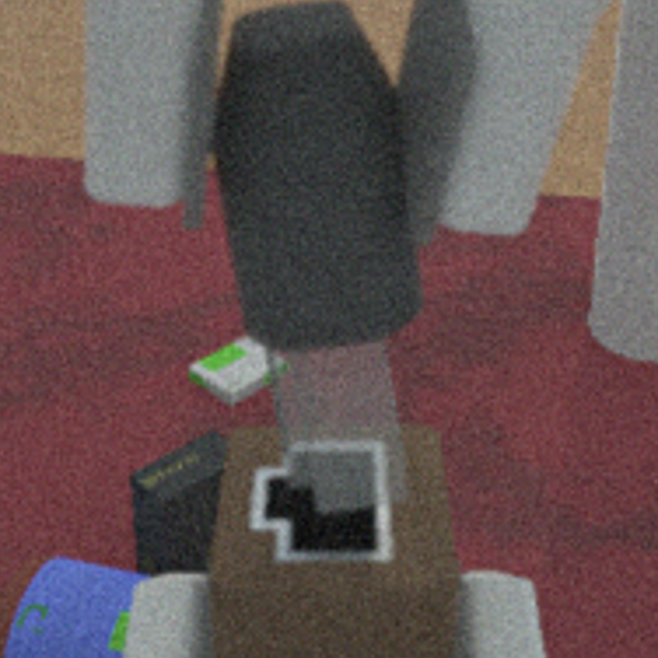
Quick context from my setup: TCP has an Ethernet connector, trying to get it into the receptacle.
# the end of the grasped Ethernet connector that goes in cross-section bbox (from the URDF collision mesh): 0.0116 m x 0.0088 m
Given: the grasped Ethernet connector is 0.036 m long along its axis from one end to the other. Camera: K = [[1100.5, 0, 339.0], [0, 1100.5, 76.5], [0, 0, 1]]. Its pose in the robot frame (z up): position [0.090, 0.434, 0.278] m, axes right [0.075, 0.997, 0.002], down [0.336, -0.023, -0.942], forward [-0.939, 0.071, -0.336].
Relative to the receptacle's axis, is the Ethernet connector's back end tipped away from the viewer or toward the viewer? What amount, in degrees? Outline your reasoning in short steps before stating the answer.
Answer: If it were straight, the Ethernet connector would be seen about 51° from end-on
It's seen about 52° from end-on
Its back end leans 52 - 51 = 1° away from the viewer, so its lower end points toward the viewer
=> Away, 1°

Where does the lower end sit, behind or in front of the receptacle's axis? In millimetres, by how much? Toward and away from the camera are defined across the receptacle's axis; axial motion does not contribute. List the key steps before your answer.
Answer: Lower end at (359, 458), receptacle at (333, 498)
Gap along the axis ≈ 5.9 mm
Pushed straight in, it lands at (359, 519)
Its miss has a component of 20.9 px toward the viewer
Scale that way ≈ 8.68 px/mm
Offset = 20.9 / 8.68 = 2.4 mm
=> In front, 2.4 mm

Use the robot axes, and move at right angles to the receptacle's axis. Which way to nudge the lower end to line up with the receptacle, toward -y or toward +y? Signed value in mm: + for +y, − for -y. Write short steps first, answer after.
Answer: Move to the right ≈ -2.1 mm, along [0.08, 1.00, 0.00]
Move away from the viewer ≈ 2.4 mm, along [-1.00, 0.08, 0.00]
y: -2.1 × 1.0 + 2.4 × 0.08 = -1.9 mm
=> -1.9

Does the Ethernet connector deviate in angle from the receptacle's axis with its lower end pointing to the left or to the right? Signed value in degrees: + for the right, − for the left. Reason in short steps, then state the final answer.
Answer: Lower end at (359, 458)
30 mm back along its center line: (302, 102)
If it were straight, that would be at (363, 101)
The difference has a component of 60.3 px to the left
At about 14.39 px/mm, that's 60.3 / 14.39 = 4.2 mm
Its back end leans asin(4.2 / 30) = 8° that way, so its lower end points to the right
=> 8

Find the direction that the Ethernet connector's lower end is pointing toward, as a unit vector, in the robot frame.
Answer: [0.02, 0.14, -0.99]

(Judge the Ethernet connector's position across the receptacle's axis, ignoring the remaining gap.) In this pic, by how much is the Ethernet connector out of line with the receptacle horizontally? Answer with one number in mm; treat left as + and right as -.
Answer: -2.1 mm

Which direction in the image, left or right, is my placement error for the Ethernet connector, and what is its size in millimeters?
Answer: Right, 2.1 mm

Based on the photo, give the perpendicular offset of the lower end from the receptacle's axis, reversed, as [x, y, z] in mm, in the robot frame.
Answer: [-2.6, -1.9, 0.0]
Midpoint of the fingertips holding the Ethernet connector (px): (306, 155)
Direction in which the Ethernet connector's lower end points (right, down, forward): [0.14, 0.94, 0.32]
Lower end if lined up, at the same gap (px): (333, 438)
